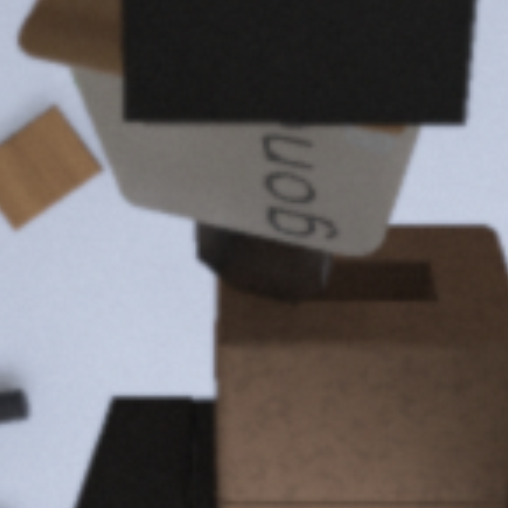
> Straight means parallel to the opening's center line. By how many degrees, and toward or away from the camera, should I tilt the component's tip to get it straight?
23 degrees, toward the camera.

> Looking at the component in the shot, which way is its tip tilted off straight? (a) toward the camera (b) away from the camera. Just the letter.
b

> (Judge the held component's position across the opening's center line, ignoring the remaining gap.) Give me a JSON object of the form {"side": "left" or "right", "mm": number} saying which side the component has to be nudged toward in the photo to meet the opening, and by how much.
{"side": "right", "mm": 7.9}

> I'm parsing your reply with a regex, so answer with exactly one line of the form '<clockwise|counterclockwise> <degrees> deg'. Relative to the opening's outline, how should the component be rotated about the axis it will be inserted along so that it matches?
counterclockwise 18 deg

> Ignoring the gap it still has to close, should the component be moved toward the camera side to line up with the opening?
No

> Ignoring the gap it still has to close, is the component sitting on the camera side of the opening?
Yes
